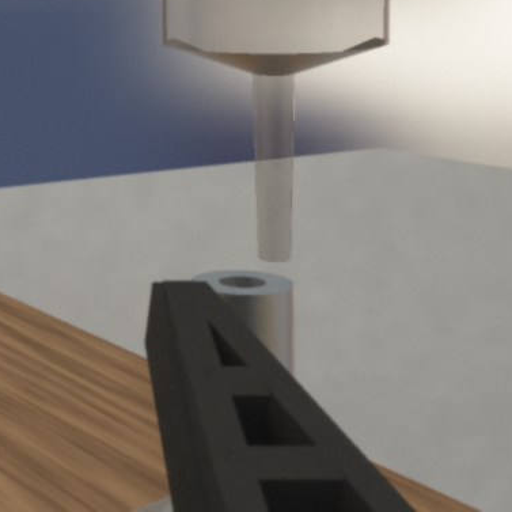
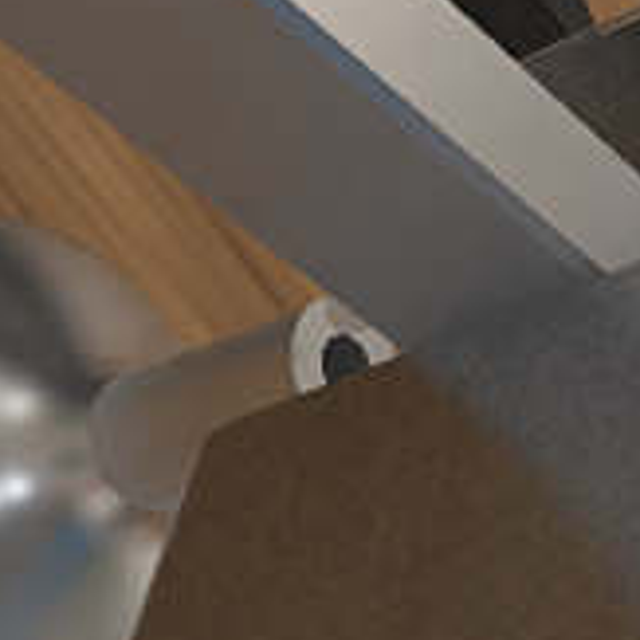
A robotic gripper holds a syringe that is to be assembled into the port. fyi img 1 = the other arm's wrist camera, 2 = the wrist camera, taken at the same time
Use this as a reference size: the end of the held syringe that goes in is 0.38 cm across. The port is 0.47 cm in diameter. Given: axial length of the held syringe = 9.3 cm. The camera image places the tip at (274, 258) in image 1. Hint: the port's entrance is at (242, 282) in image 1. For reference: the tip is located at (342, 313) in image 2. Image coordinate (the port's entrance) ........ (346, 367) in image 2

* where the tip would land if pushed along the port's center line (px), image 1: (274, 290)
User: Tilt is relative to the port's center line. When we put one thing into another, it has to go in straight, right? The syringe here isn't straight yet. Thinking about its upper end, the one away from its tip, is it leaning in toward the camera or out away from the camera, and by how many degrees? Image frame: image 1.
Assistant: In toward the camera, 2 degrees.
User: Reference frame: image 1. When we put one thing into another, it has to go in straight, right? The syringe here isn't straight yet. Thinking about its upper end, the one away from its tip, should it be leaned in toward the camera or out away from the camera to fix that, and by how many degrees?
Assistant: Out away from the camera, 2 degrees.
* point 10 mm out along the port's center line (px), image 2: (459, 326)
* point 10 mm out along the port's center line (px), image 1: (241, 181)
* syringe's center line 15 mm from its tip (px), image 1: (273, 103)
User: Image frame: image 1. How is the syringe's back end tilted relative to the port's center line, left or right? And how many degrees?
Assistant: 0 degrees
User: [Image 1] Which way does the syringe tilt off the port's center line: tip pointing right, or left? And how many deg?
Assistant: 0 degrees
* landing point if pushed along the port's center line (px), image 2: (307, 326)
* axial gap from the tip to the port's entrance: 3.1 mm
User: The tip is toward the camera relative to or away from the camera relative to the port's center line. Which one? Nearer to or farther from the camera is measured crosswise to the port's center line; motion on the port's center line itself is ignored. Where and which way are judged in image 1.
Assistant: toward
